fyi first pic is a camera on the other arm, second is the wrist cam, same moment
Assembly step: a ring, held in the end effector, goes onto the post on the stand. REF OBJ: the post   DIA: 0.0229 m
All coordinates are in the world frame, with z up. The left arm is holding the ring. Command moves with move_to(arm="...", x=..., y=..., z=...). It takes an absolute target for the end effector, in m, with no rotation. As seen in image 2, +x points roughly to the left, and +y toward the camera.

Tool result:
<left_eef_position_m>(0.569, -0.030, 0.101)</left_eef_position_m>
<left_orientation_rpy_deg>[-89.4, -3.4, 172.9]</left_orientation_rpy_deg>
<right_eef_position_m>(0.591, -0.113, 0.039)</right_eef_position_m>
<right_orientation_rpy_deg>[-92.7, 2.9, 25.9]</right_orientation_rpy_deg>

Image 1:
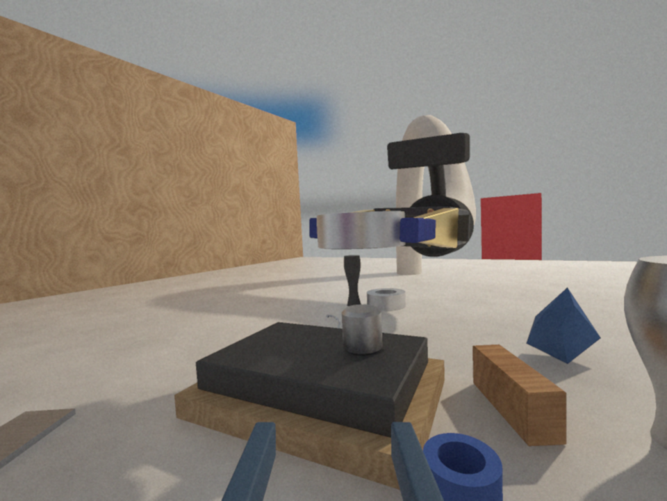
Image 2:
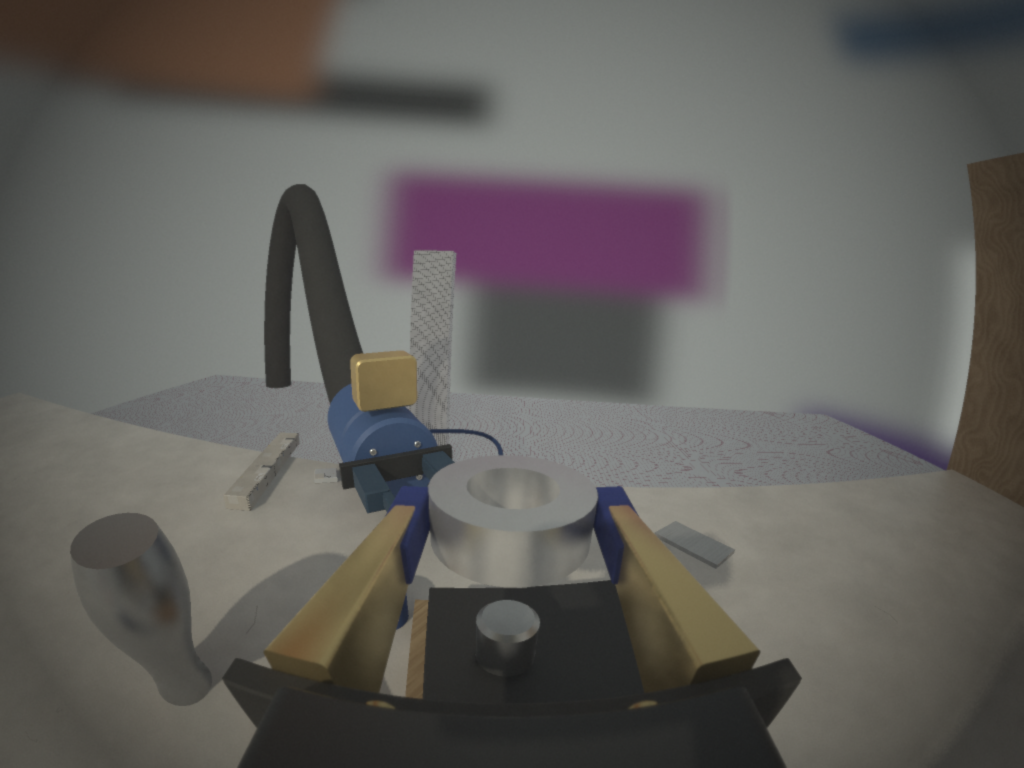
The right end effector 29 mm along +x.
move_to(arm="right", x=0.620, y=-0.113, z=0.039)

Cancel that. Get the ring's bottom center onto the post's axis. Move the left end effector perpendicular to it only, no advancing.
move_to(arm="left", x=0.568, y=-0.031, z=0.101)
